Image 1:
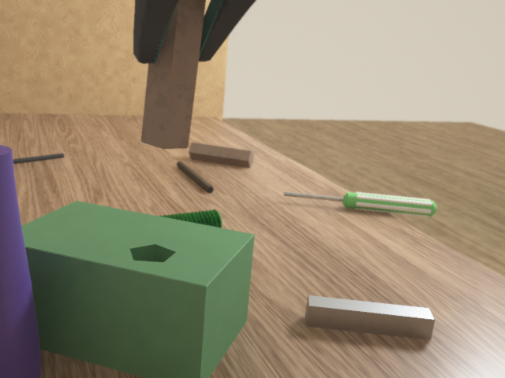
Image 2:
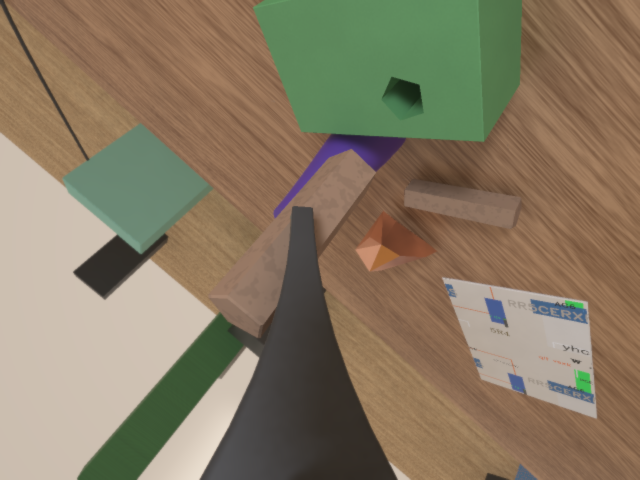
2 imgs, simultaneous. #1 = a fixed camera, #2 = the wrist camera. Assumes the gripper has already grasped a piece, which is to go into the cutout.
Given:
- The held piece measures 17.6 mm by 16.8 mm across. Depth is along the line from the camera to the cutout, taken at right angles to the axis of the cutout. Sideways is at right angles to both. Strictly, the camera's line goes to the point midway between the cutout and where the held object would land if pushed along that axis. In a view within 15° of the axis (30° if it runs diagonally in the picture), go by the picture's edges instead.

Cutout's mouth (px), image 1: [151, 253]
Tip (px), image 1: [165, 143]
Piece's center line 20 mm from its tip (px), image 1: [170, 91]
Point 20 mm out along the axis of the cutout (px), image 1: [153, 206]
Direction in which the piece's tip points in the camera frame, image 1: [-0.15, 0.95, 0.27]
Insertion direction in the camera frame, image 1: [-0.08, 0.96, 0.28]
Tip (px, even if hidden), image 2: [352, 170]
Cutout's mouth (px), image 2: [402, 99]
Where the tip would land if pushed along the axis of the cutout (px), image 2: [412, 100]
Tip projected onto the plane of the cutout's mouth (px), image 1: [160, 255]
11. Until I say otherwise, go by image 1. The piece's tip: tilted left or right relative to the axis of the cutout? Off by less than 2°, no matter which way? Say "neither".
Left
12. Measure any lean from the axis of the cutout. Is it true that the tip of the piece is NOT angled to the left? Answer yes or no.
no
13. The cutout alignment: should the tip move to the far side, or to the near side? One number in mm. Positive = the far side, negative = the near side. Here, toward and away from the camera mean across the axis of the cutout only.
+2.4
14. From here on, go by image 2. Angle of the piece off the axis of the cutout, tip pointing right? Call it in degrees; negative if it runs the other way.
-1
